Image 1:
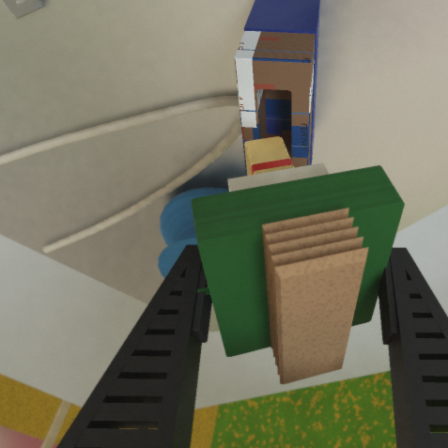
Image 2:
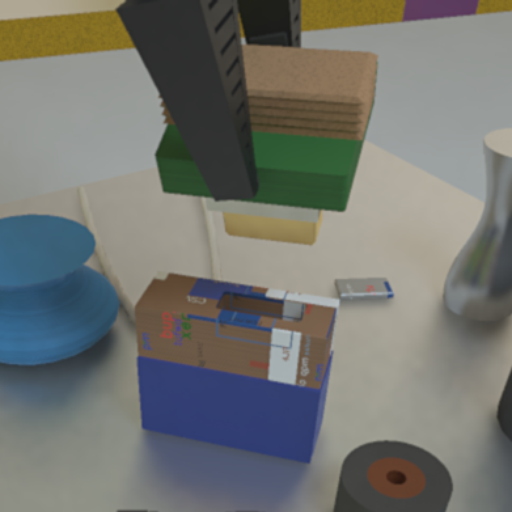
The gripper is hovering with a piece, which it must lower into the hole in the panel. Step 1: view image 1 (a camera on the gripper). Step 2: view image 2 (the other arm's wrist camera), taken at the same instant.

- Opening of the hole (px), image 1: [275, 128]
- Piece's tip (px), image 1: [264, 175]
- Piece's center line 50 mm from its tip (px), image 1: [310, 312]
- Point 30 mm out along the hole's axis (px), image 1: [264, 182]
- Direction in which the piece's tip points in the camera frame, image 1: [-0.27, -0.72, 0.64]
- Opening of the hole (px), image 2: [261, 306]
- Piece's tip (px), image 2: [273, 228]
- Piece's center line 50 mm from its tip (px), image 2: [266, 87]
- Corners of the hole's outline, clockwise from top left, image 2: [224, 290], [307, 304], [300, 322], [214, 308]
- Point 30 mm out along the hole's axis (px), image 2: [266, 225]
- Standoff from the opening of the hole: 29.3 mm
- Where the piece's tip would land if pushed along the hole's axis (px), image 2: [267, 307]
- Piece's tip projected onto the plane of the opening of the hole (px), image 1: [275, 122]
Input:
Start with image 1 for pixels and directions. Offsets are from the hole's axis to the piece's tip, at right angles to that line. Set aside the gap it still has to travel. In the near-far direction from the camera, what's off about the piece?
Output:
It's too near the camera.
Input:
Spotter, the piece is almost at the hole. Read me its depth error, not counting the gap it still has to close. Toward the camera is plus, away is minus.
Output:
+2.2 mm
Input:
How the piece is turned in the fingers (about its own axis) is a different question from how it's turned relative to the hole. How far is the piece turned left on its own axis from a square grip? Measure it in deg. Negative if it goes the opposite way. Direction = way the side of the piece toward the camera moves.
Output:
0
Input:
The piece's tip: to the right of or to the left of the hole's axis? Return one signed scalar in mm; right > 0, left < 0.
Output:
-0.5
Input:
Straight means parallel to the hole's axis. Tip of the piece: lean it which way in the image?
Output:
Right
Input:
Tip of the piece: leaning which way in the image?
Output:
Left
